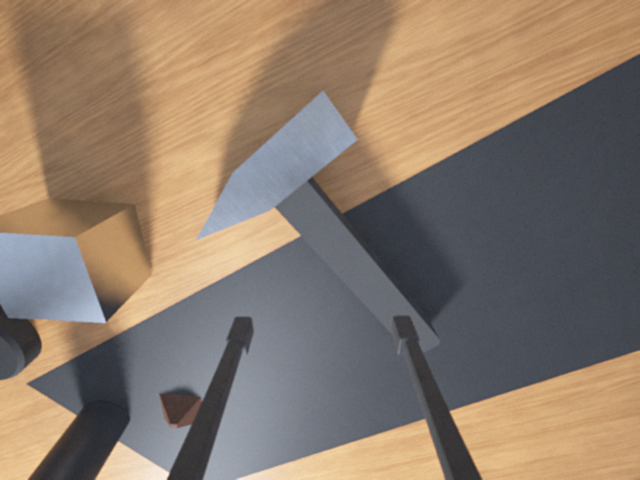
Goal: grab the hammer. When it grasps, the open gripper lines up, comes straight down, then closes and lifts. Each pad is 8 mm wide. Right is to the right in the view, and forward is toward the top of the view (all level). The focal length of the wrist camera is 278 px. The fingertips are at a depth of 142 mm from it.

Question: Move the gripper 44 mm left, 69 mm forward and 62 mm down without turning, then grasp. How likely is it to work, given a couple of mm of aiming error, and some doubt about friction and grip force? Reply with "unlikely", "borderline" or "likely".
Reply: unlikely

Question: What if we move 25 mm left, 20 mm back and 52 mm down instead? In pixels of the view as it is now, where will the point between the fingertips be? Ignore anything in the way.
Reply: (286, 292)

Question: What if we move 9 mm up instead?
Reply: (322, 337)

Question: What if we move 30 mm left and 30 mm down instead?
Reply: (272, 289)

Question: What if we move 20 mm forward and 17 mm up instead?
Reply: (322, 317)
